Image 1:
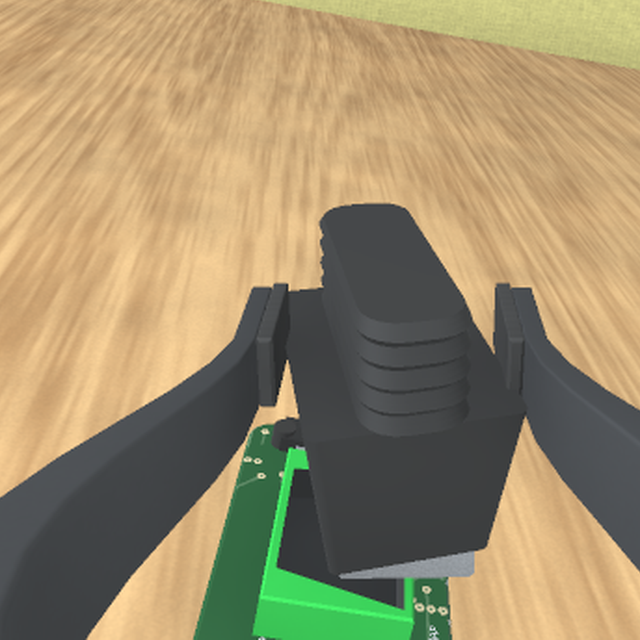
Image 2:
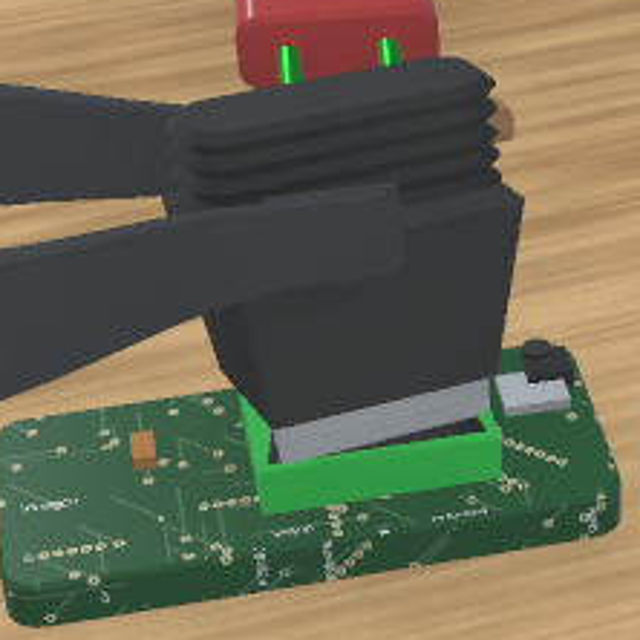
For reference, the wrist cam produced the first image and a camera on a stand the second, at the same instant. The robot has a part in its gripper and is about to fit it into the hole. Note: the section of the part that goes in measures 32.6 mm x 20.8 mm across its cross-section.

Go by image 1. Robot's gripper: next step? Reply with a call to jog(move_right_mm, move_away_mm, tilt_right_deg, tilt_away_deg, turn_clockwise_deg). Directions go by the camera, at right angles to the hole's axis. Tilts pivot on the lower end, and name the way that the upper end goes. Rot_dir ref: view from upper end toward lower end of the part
jog(-7.0, 0.8, 11, 1, 13)
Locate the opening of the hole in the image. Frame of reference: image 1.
[345, 524]
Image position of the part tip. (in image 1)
[387, 519]
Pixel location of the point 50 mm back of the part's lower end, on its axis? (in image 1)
[386, 254]
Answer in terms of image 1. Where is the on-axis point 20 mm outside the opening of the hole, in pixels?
[366, 430]
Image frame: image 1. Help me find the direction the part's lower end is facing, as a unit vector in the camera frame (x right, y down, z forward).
[0.00, 0.95, 0.32]
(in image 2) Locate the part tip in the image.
[361, 413]
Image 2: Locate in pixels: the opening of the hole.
[367, 406]
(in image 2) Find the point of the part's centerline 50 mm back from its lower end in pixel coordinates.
[331, 93]
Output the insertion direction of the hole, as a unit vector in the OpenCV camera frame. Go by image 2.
[0.00, 0.82, 0.57]
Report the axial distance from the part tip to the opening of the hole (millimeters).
4 mm
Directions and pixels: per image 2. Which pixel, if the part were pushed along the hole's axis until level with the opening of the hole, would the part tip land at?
[363, 434]
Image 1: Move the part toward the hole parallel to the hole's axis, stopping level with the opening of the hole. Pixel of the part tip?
[383, 537]
